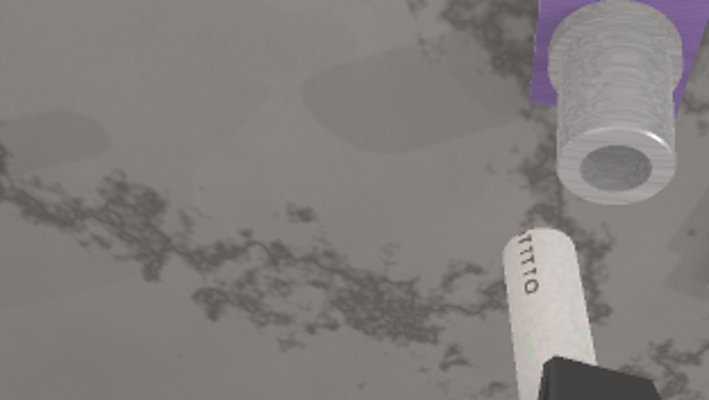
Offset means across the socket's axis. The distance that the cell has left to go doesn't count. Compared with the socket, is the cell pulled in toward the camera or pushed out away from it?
Pulled in

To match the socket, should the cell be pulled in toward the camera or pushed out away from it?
Pushed out

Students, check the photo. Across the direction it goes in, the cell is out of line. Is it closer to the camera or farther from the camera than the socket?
Closer

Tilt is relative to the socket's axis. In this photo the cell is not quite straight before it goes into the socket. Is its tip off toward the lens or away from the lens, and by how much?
Away from the lens, 9°

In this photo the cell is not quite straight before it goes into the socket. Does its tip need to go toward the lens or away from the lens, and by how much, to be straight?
Toward the lens, 9°

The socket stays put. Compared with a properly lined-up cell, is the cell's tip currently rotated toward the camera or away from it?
The tip is rotated 9° away from the camera.

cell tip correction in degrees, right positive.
9

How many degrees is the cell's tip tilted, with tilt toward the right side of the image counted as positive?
-9°

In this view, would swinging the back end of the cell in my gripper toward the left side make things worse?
No

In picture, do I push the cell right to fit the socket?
Yes
